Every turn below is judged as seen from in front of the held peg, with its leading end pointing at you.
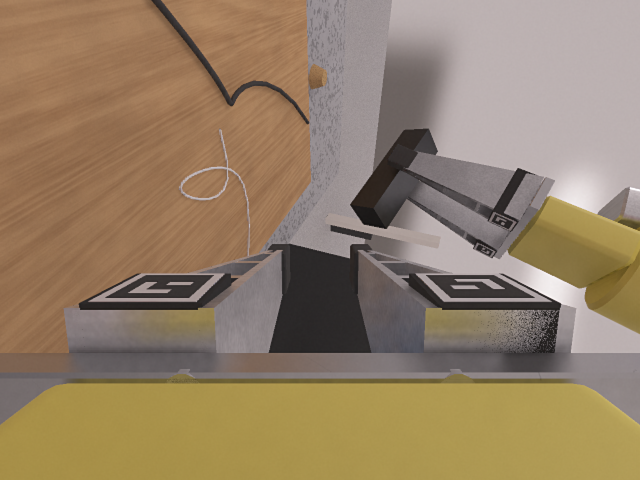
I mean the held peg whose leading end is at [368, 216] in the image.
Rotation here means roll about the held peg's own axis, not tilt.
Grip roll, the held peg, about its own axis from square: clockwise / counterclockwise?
Counterclockwise

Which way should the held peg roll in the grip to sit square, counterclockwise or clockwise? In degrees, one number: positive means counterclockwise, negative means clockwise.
-28
